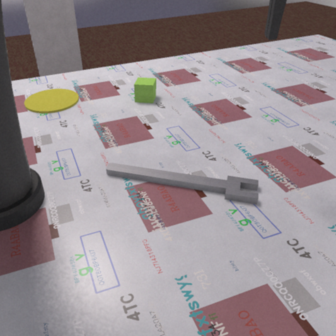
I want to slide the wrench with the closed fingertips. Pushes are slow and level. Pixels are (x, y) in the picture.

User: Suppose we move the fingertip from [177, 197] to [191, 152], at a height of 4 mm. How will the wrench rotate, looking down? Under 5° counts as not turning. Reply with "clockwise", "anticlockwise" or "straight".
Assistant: clockwise
